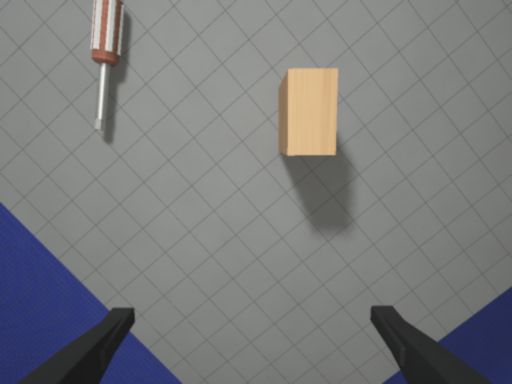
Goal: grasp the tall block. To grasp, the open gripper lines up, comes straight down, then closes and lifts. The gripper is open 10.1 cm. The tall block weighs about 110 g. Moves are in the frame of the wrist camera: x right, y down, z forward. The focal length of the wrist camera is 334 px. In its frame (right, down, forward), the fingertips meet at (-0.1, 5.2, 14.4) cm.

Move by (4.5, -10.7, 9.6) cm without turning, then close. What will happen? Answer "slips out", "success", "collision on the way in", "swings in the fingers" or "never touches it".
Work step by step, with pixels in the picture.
Open fingertips: (246, 115) and (387, 115)
Their height above the table: 8.5 cm
Way in: clear.
The fingers overlap it by 0.3 cm from their tips.
Width at the pads: 3.4 cm
Once gripped, the pads press on it head-on.
Weight: about 110 g
Center of mass: (303, 116), 0.2 cm horizontally from the middle of where it's gripped
The pads can hold that.
Answer: success
